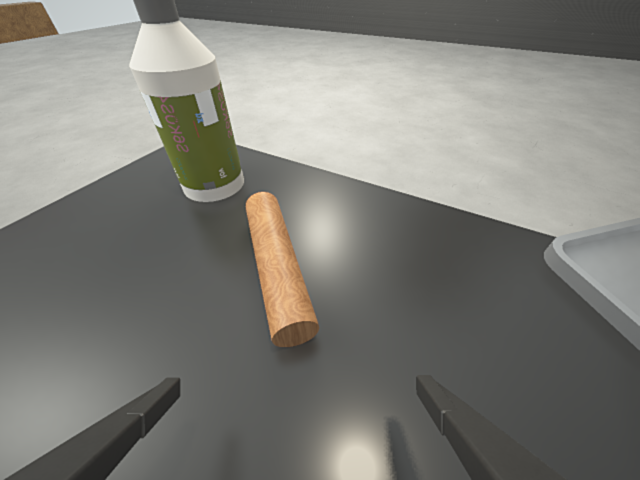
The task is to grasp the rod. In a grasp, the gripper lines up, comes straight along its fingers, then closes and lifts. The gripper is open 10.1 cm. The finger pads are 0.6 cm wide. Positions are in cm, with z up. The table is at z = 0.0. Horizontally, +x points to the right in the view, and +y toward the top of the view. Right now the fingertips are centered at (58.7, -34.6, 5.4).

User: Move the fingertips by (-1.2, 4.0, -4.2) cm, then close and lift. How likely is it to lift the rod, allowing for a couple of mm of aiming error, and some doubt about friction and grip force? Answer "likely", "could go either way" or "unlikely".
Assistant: unlikely
